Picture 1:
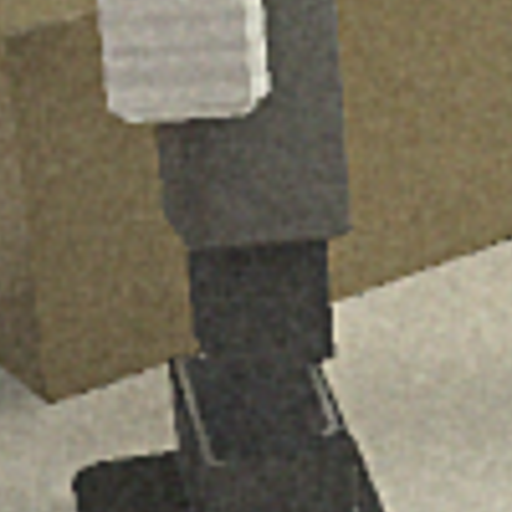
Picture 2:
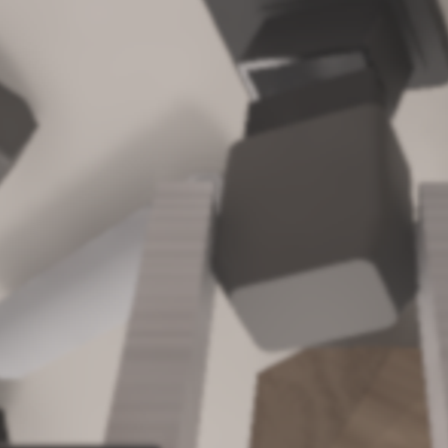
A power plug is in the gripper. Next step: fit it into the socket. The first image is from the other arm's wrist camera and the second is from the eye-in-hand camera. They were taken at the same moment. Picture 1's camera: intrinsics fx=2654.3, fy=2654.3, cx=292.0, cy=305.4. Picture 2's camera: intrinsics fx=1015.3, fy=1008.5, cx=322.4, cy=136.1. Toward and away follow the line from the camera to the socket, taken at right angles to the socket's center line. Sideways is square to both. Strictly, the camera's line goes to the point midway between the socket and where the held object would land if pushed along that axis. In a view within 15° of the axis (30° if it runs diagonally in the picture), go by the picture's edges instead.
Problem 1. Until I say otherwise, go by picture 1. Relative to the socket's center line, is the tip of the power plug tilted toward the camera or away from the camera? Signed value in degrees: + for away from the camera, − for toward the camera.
-16

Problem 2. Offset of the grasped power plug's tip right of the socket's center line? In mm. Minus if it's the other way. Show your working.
Tip at [264, 350], socket at [257, 401]
Gap along the axis ≈ 4.8 mm
Pushed straight in, it lands at [267, 388]
Its miss has a component of 10.4 px right
Scale that way ≈ 8.89 px/mm
Offset = 10.4 / 8.89 = 1.2 mm
Answer: +1.2

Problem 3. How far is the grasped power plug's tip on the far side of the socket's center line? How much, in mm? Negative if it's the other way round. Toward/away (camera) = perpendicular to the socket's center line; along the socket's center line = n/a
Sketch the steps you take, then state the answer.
Picture 1: tip at [264, 350], socket at [257, 401]
Picture 2: tip at [322, 112], socket at [314, 91]
Let g be the gap along the axis, d the offset away from picture 1's camera, and s the offset to the right in picture 1
s ≈ 1.2 mm
In picture 1 it looks 5.6 mm out along the axis: 0.87 g + 0.49 d = 5.6
In picture 2 it looks 3.0 mm across the axis (right is positive): 0.82 d + 0.57 s = 3.0
Solving: g = 4.8 mm, d = 2.8 mm
Answer: +2.8
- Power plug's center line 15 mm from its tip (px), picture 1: [254, 219]
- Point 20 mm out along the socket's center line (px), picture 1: [245, 240]
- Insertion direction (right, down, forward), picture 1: [0.06, 0.89, 0.46]
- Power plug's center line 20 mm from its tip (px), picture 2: [319, 184]
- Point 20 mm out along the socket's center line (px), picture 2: [278, 161]
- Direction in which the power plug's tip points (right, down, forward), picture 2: [0.03, -0.60, 0.80]
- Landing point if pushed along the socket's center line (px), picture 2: [330, 96]

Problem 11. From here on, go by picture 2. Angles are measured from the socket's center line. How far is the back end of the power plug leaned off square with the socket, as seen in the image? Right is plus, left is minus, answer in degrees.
13°

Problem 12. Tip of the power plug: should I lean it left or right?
Right.
